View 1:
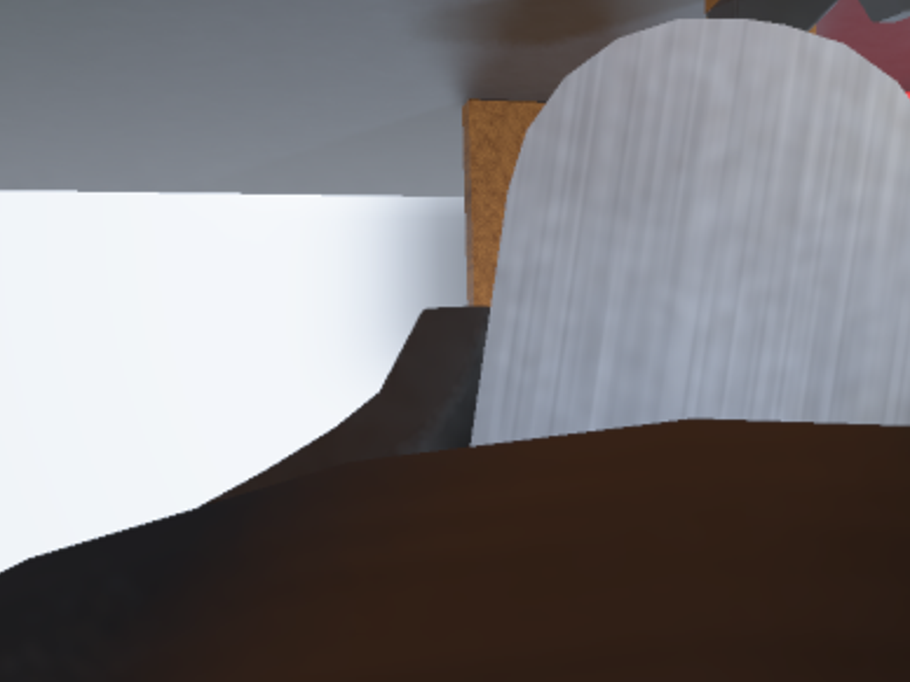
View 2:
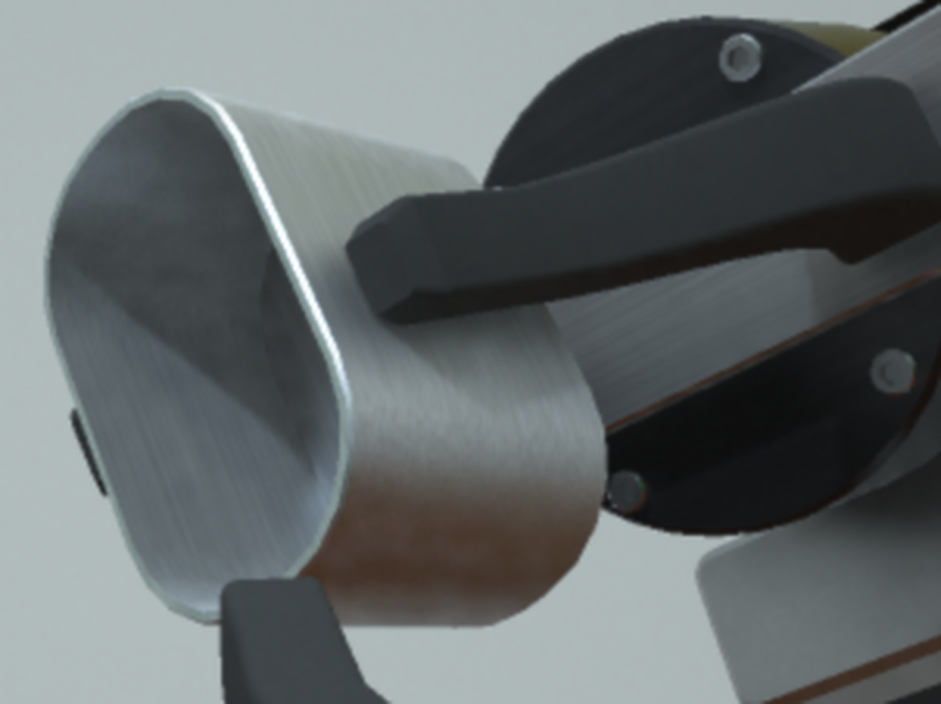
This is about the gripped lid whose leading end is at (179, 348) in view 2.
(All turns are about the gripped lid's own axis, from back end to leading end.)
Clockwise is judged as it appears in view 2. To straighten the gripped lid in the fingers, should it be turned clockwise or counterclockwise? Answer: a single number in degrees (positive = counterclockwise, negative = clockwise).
-11
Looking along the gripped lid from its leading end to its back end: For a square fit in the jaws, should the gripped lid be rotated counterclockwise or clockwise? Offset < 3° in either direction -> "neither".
Clockwise
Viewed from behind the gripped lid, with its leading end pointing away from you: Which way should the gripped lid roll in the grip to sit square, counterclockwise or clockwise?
Counterclockwise
